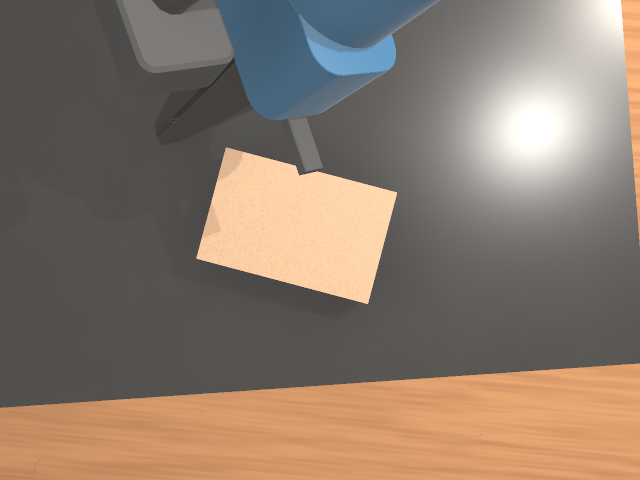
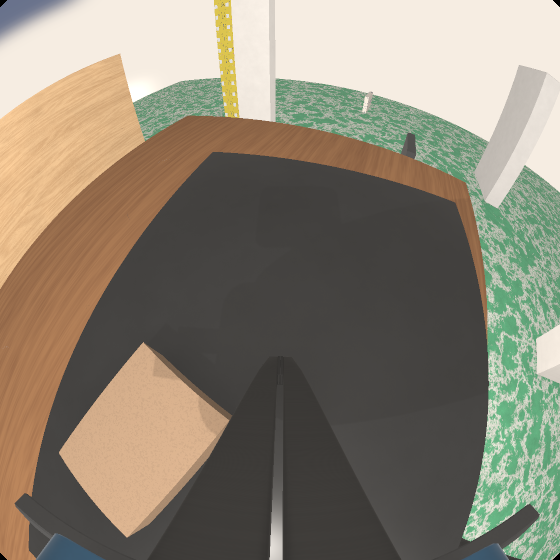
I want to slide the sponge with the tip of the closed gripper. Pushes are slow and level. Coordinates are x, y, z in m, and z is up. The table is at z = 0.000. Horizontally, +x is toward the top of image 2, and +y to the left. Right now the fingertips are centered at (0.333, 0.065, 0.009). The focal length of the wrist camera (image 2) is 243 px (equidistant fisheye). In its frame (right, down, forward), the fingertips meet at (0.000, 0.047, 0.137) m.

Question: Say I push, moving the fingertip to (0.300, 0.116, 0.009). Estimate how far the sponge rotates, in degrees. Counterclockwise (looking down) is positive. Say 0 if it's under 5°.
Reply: 0

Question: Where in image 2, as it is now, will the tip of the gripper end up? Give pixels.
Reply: (191, 410)
